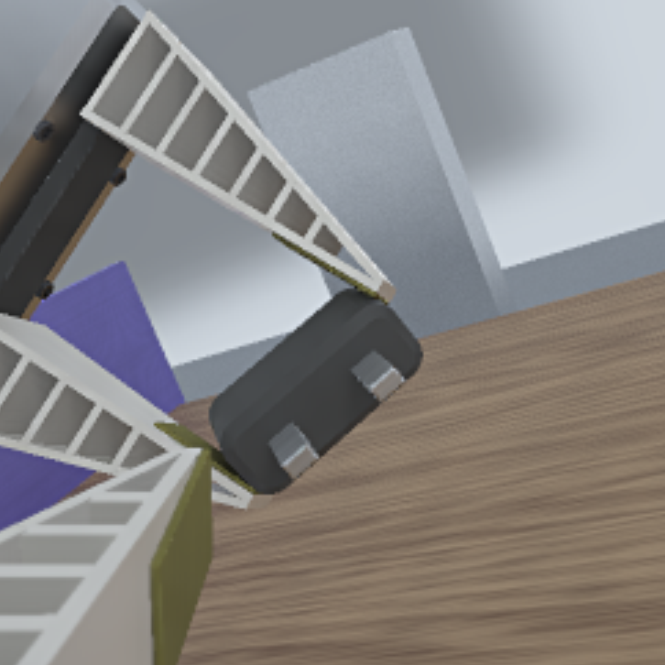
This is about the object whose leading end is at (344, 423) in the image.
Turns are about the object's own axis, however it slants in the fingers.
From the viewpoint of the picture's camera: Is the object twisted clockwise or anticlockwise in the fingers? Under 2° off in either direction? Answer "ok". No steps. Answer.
clockwise
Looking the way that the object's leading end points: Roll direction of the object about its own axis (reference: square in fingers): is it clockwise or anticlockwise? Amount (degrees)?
18° anticlockwise
